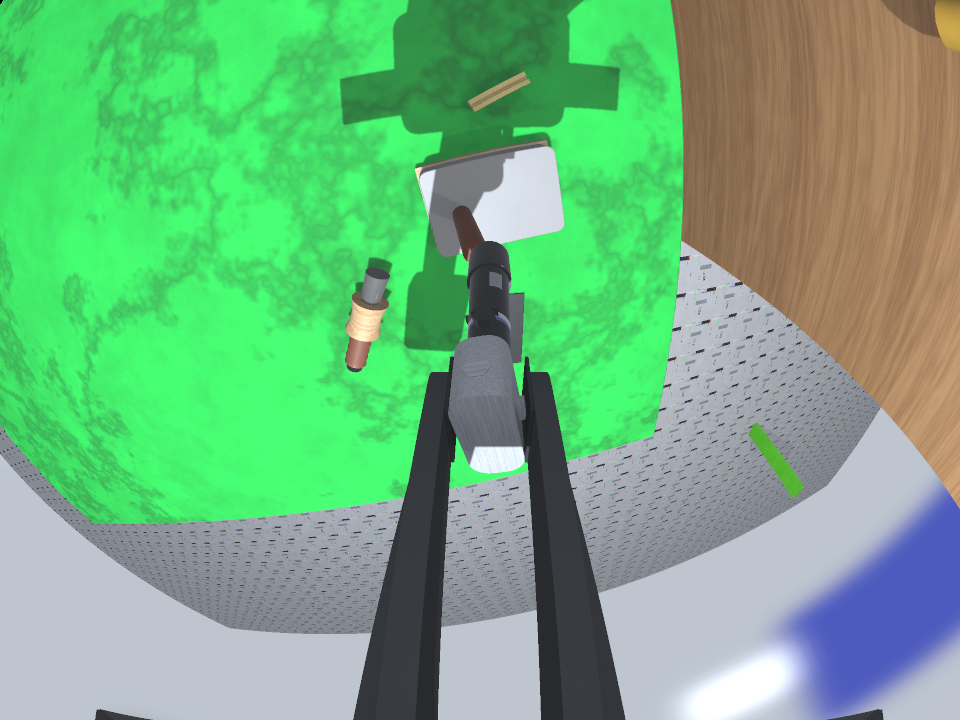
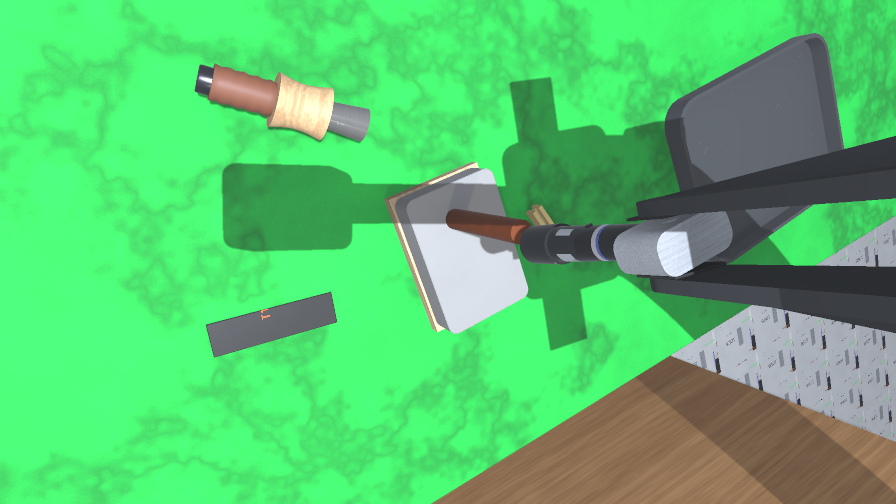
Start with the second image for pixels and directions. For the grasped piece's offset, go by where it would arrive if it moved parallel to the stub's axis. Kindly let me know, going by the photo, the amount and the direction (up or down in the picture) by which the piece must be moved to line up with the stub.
Up, 4 mm
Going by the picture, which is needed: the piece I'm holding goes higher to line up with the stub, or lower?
higher
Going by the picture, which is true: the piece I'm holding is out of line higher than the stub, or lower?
lower
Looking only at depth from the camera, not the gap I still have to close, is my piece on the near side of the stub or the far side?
It's on the far side.
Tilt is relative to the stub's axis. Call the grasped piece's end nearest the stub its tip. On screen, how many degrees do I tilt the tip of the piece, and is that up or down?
7°, up
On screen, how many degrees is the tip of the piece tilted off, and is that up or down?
7°, down
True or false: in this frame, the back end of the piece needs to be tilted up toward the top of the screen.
False
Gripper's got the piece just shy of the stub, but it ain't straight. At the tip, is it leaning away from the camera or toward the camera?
Away
